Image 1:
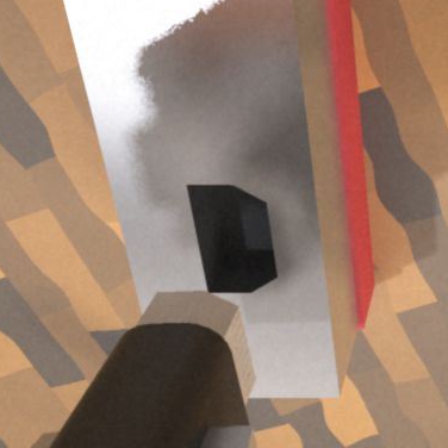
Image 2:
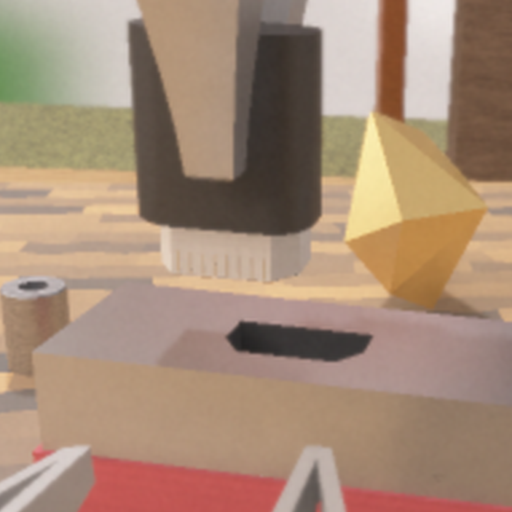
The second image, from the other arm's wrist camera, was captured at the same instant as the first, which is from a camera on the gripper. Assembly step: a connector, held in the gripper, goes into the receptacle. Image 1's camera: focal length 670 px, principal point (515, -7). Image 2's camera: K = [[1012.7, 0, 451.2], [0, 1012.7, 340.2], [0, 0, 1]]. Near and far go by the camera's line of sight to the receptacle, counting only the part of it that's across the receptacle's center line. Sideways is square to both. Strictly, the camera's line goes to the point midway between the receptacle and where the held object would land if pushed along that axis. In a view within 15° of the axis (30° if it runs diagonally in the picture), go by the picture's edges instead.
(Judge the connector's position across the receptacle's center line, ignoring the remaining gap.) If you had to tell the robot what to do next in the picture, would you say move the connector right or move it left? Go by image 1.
I'd say move it left.
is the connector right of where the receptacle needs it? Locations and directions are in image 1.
yes
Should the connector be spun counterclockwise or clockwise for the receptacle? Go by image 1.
Clockwise
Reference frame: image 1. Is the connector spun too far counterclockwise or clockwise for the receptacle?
Counterclockwise
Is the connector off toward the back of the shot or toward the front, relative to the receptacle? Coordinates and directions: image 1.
Toward the back
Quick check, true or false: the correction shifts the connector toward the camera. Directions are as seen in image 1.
True
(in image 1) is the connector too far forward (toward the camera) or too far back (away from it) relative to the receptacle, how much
too far back, 10.0 mm
